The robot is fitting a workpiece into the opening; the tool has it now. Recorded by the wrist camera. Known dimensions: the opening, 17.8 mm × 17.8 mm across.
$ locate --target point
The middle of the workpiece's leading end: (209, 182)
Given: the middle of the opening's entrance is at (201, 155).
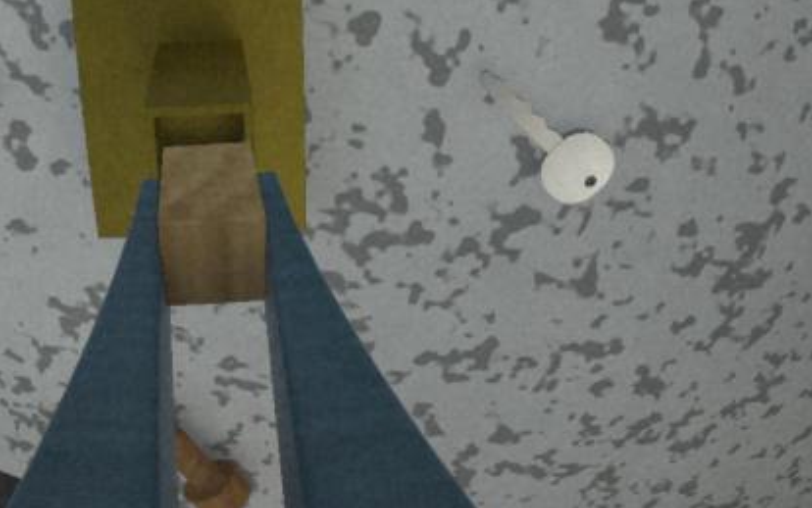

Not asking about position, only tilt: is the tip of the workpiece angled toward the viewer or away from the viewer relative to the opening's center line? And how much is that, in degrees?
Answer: 0 degrees

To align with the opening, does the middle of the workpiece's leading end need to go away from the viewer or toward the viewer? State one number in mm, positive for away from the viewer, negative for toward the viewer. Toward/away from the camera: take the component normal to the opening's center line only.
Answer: 4.7

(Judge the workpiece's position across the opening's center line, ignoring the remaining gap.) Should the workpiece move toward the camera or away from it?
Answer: away

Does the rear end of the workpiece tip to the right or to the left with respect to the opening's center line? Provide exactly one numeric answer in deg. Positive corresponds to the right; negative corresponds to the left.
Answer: 1

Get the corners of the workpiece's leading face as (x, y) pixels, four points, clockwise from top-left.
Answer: (163, 146), (249, 141), (252, 214), (170, 219)

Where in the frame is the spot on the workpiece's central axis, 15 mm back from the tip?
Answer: (212, 226)

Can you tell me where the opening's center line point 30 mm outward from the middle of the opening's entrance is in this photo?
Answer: (200, 233)

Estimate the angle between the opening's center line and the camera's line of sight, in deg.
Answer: 25 degrees

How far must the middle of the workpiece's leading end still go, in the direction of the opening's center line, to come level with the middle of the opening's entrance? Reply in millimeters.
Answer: 20.6 mm

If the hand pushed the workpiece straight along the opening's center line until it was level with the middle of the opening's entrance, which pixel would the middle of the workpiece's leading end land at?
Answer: (208, 134)
